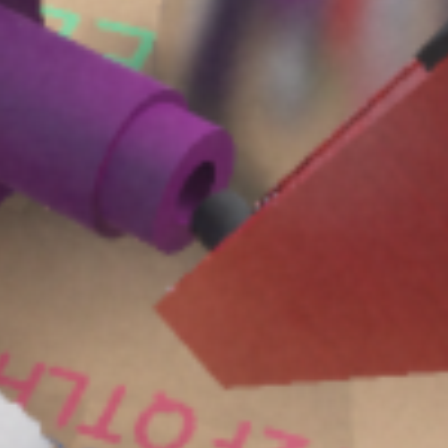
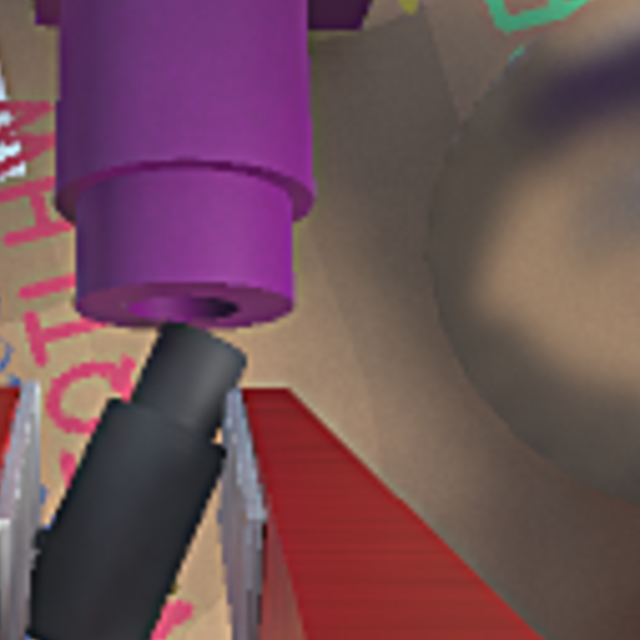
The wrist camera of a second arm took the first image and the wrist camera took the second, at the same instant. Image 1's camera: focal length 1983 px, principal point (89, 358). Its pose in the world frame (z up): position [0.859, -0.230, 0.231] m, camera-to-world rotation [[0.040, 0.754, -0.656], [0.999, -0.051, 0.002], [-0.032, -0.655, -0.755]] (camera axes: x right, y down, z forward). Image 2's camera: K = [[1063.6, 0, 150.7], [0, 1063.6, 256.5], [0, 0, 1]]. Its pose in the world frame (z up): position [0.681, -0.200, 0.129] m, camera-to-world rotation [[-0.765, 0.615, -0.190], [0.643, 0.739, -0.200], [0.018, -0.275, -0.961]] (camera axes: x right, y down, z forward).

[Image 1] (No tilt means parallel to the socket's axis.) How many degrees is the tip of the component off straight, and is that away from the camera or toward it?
14.8°, away from the camera
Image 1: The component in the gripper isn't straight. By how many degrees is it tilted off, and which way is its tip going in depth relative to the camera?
14.8°, tip away from the camera
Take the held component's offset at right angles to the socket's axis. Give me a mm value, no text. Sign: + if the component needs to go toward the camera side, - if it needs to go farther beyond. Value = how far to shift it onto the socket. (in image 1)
5.0
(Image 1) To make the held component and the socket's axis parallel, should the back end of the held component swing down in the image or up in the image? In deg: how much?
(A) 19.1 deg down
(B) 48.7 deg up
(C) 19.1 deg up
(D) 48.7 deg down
C
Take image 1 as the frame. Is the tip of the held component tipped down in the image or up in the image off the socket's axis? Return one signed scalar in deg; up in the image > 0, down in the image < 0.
19.1
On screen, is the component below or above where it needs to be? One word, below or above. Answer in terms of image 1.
below
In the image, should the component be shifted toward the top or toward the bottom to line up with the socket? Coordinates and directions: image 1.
Toward the top
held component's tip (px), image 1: (214, 213)
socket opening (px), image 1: (195, 192)
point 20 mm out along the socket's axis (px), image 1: (317, 254)
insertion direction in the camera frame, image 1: [-0.79, -0.45, 0.42]
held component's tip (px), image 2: (206, 340)
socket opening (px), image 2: (183, 309)
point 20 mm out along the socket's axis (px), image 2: (185, 552)
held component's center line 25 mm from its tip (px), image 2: (87, 610)
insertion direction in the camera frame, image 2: [0.00, -0.96, 0.28]
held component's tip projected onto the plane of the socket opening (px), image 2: (206, 321)
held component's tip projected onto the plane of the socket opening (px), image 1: (204, 207)
